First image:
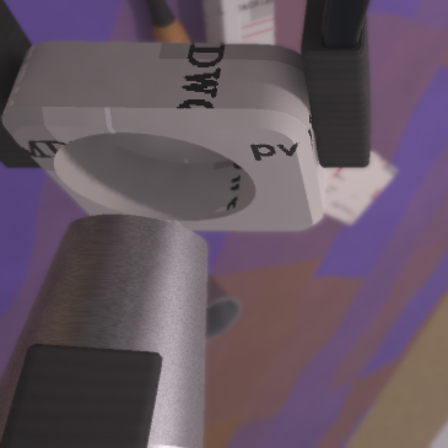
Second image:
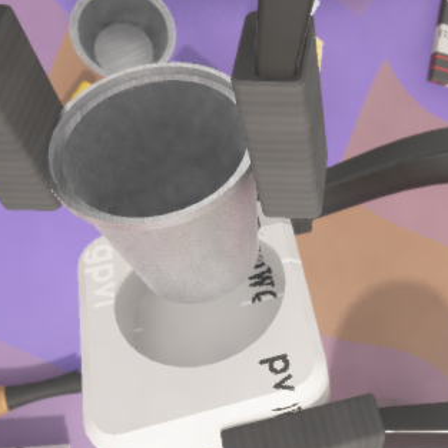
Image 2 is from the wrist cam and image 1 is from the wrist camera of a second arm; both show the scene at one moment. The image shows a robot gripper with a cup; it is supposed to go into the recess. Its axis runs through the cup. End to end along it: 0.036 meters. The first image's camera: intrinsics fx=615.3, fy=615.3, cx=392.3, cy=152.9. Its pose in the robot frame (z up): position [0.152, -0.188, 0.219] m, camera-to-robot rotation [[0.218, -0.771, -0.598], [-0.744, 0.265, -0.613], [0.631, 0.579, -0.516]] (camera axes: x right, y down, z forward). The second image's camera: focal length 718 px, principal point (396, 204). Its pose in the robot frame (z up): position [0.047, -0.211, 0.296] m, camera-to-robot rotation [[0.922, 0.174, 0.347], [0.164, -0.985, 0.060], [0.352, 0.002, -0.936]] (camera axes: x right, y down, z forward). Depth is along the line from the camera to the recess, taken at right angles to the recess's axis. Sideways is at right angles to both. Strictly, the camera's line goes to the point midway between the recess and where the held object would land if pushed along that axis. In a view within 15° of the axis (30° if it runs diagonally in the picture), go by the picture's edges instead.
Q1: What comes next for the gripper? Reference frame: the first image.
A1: It's lined up and straight, so push it straight in.
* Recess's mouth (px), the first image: (159, 182)
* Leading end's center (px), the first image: (139, 241)
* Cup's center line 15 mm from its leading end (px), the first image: (121, 324)
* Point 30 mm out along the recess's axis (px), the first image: (125, 337)
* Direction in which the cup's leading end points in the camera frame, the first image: [0.00, -0.87, 0.49]
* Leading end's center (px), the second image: (199, 252)
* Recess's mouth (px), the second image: (200, 288)
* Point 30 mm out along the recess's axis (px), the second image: (167, 209)
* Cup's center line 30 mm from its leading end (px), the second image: (163, 160)
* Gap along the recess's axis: 13.4 mm
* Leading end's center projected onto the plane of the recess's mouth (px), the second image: (212, 284)
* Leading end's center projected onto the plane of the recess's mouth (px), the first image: (153, 176)
